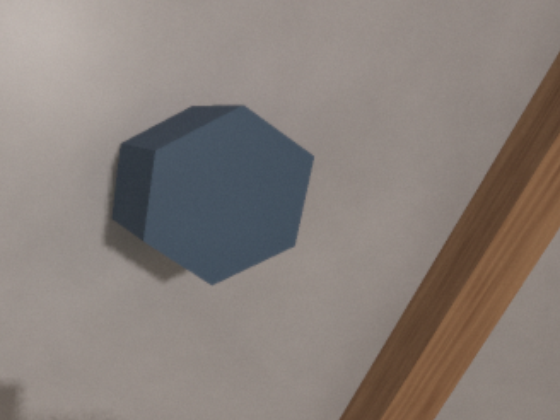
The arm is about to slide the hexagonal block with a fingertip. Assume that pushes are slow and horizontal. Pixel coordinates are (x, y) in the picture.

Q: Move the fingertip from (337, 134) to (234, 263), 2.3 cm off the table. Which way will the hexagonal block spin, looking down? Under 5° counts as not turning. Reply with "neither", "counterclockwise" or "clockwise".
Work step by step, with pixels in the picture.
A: In the picture, it goes mostly down.
The center of mass is at (201, 191). Projected to the push's height, it's at (206, 192).
The push's line passes right of the center of mass.
Pushing down, right of the center of mass, turns it clockwise.
Answer: clockwise
